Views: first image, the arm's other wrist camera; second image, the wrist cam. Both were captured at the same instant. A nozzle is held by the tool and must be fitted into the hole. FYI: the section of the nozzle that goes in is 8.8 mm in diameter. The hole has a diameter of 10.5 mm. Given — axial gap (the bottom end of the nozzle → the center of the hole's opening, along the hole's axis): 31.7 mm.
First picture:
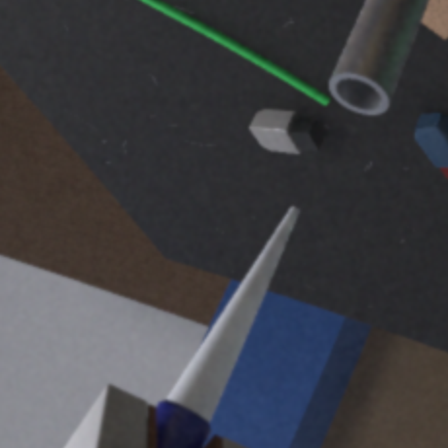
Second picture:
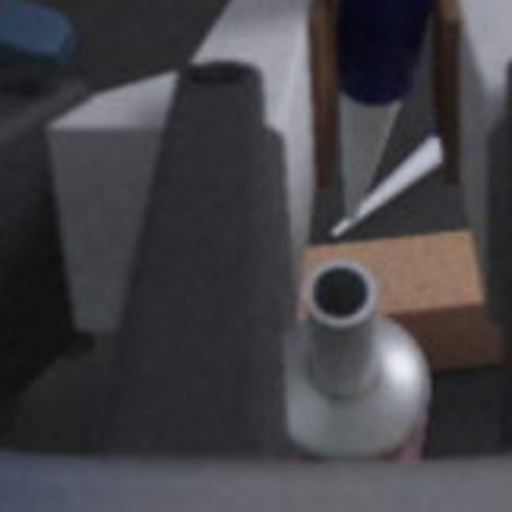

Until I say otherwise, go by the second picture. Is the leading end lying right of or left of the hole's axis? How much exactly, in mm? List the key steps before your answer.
Leading end at [351, 216], hole at [340, 292]
Gap along the axis ≈ 31.7 mm
Pushed straight in, it lands at [353, 288]
Its miss has a component of 13.0 px right
Scale that way ≈ 5.38 px/mm
Offset = 13.0 / 5.38 = 2.4 mm
Answer: Right, 2.4 mm
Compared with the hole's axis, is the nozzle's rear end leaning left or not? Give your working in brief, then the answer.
Leading end at [351, 216]
50 mm back along its center line: [376, 54]
If it were straight, that would be at [347, 43]
The difference has a component of 28.9 px right
At about 8.05 px/mm, that's 28.9 / 8.05 = 3.6 mm
Its rear end leans asin(3.6 / 50) = 4° that way, so its leading end points left
Answer: No
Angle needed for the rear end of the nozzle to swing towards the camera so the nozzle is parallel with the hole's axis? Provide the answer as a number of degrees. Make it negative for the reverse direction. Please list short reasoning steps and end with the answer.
If it were straight, the nozzle would be seen about 26° from end-on
It's seen about 24° from end-on
Its rear end leans 26 - 24 = 2° closer to the camera, so its leading end points farther from the camera
Answer: -2
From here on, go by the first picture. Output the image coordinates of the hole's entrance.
[358, 94]
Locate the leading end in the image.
[295, 209]
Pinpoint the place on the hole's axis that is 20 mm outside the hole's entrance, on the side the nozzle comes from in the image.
[327, 167]
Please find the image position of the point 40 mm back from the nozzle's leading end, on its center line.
[201, 386]
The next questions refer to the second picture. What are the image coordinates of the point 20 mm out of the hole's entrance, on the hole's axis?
[337, 249]
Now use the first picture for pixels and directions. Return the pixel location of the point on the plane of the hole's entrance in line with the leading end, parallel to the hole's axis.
[348, 89]
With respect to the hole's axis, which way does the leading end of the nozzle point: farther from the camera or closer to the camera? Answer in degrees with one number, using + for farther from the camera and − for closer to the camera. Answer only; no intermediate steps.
3
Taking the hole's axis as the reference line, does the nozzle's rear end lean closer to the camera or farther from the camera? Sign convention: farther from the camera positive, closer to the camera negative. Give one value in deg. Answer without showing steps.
-3
